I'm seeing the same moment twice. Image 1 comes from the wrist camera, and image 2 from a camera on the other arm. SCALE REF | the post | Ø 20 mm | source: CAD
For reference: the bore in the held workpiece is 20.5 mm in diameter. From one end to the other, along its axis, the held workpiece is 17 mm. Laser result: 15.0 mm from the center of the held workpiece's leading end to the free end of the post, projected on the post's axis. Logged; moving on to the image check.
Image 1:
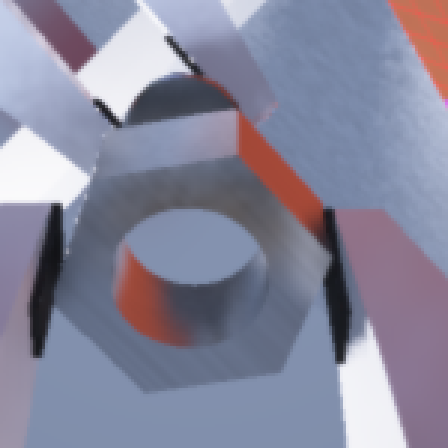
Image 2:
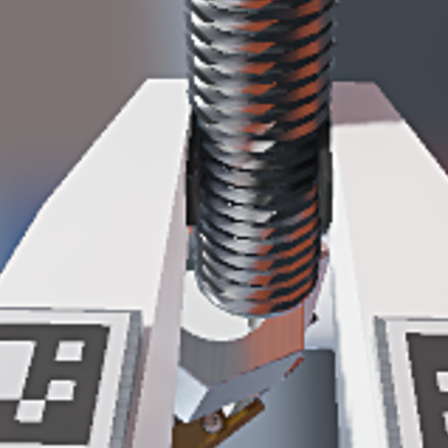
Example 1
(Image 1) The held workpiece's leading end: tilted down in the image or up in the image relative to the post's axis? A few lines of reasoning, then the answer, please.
Leading end at (193, 221)
10 mm back along its center line: (191, 254)
If it were straight, that would be at (193, 229)
The difference has a component of 26.2 px down in the image
At about 7.42 px/mm, that's 26.2 / 7.42 = 3.5 mm
Its rear end leans asin(3.5 / 10) = 20° that way, so its leading end points up in the image
Final answer: up
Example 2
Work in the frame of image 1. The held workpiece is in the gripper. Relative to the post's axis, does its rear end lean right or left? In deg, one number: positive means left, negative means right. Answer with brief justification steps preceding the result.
Leading end at (193, 221)
10 mm back along its center line: (191, 254)
If it were straight, that would be at (193, 229)
The difference has a component of 2.1 px left
At about 7.44 px/mm, that's 2.1 / 7.44 = 0.3 mm
Its rear end leans asin(0.3 / 10) = 2° that way, so its leading end points right
Final answer: 2
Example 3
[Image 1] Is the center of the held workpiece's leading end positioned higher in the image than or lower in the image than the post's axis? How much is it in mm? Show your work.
Leading end at (193, 221), post at (184, 134)
Gap along the axis ≈ 15.0 mm
Pushed straight on, it lands at (193, 212)
Its miss has a component of 78.5 px down in the image
Scale that way ≈ 6.34 px/mm
Offset = 78.5 / 6.34 = 12.4 mm
Final answer: 12.4 mm lower
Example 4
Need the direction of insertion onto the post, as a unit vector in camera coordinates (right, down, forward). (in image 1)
[0.00, -0.02, 1.00]
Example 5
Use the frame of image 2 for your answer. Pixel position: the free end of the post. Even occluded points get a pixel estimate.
(257, 271)
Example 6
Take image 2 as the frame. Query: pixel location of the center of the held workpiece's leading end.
(216, 283)
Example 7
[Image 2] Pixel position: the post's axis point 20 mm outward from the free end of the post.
(255, 352)
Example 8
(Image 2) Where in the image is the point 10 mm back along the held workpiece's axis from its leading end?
(203, 306)
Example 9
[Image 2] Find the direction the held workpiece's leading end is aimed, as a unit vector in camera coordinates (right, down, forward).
[0.23, -0.62, -0.75]
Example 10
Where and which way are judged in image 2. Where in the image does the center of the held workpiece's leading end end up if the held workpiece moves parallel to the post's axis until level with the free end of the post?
(215, 221)
